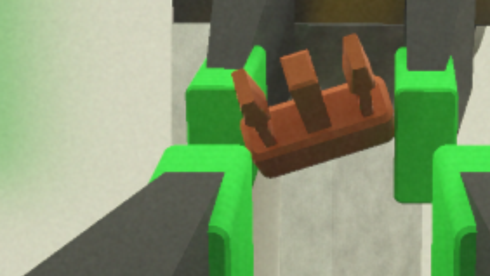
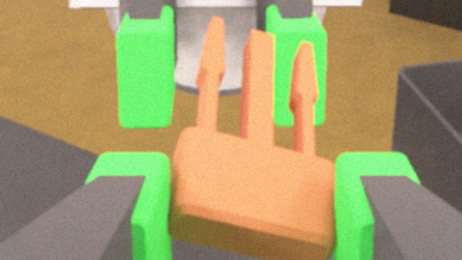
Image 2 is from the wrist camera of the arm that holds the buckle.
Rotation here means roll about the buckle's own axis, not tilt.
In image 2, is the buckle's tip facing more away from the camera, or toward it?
Away
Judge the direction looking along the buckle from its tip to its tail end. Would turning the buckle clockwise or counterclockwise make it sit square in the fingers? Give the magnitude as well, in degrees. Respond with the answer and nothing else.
Clockwise, 18 deg
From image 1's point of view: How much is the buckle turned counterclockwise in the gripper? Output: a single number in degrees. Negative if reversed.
18
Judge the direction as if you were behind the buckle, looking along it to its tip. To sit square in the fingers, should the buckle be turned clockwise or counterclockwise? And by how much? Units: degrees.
Counterclockwise, 18 deg
